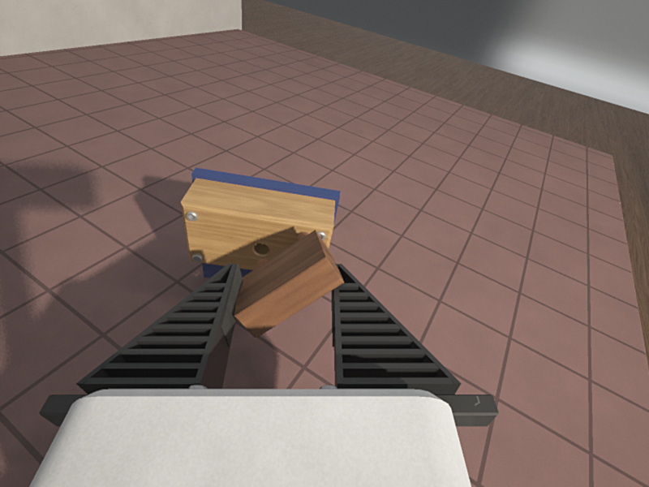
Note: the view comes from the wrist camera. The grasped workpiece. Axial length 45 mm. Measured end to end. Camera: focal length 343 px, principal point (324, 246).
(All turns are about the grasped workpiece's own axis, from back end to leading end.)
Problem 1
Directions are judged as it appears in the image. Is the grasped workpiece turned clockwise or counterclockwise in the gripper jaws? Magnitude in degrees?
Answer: counterclockwise, 32.2 degrees
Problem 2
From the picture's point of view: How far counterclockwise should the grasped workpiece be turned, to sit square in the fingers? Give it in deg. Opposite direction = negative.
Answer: -32.2
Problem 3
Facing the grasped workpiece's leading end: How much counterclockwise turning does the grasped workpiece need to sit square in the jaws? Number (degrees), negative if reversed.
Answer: 32.2
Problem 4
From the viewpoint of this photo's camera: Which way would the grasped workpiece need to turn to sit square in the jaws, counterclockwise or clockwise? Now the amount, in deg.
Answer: clockwise, 32.2 degrees
